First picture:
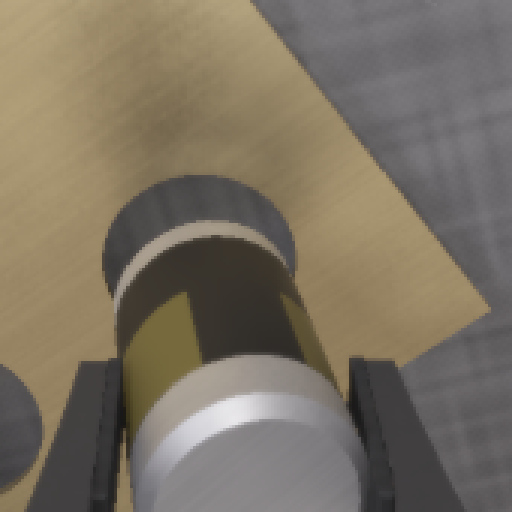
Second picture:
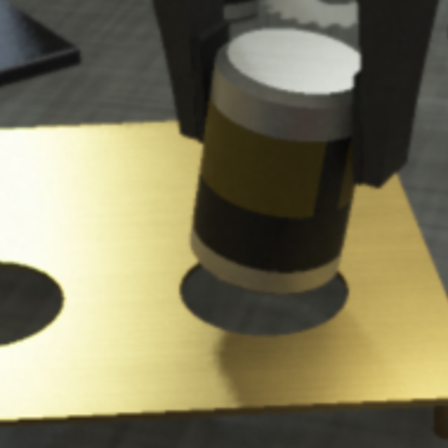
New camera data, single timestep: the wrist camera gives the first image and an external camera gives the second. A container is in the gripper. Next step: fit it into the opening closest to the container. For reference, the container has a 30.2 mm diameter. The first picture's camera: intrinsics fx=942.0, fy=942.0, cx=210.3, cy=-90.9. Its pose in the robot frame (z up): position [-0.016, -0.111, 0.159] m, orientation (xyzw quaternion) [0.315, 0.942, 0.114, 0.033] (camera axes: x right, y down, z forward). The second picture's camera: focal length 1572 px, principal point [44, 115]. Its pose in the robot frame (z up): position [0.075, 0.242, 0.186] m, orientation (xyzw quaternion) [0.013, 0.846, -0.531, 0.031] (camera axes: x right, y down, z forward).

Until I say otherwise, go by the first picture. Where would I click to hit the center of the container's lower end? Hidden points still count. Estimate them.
[203, 296]

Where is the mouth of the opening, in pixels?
[199, 262]

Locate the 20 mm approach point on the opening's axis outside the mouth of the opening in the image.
[199, 339]

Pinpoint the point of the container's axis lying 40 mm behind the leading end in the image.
[250, 483]

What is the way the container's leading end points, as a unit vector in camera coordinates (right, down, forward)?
[-0.16, -0.19, 0.97]

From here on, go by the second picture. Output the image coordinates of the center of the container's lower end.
[263, 257]

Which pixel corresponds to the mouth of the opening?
[263, 288]

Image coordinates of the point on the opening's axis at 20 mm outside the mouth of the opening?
[262, 203]

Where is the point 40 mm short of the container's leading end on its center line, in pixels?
[293, 81]

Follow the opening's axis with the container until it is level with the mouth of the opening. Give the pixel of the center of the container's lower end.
[263, 292]

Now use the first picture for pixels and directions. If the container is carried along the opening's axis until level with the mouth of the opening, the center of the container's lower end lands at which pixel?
[203, 267]

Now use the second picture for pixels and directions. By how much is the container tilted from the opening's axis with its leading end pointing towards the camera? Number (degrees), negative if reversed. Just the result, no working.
-2

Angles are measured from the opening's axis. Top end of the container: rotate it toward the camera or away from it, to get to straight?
Away

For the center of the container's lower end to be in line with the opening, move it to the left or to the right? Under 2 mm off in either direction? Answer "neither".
neither

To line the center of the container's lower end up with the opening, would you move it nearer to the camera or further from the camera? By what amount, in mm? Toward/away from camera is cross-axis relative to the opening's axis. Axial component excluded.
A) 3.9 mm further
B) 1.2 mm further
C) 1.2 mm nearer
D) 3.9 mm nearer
B

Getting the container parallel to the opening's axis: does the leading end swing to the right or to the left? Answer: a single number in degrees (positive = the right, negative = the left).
9

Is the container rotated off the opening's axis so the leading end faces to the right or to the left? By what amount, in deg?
Left, 9°
